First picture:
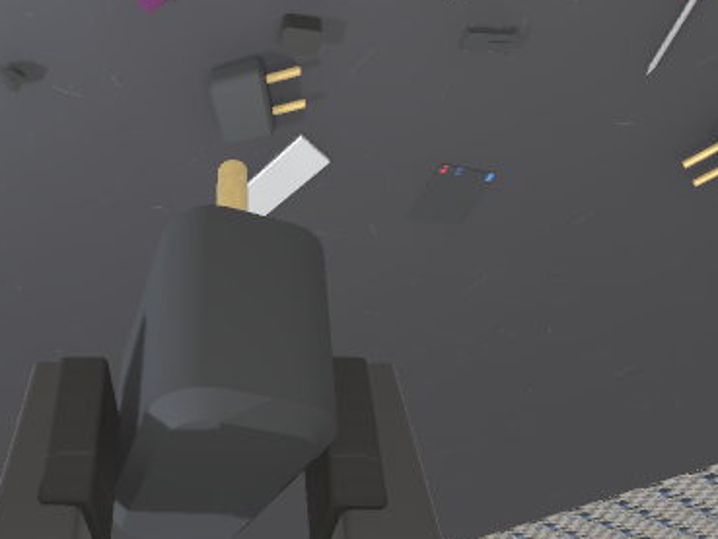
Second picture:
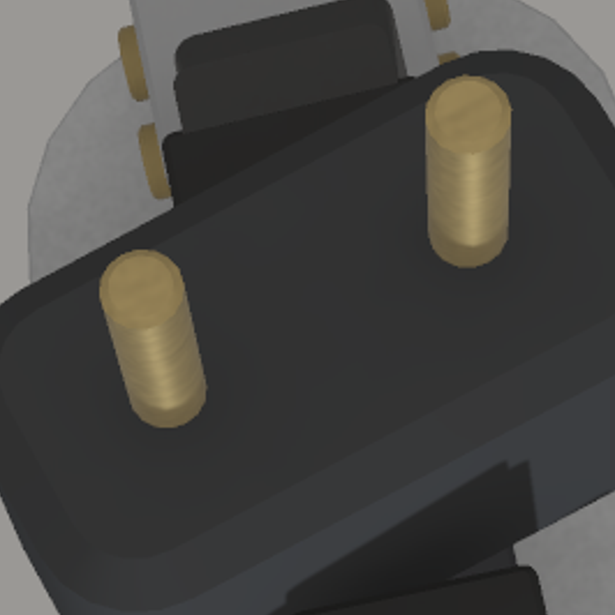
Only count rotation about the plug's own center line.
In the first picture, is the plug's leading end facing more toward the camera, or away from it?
Away

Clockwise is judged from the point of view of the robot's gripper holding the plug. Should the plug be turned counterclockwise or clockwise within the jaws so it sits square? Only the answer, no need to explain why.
Counterclockwise
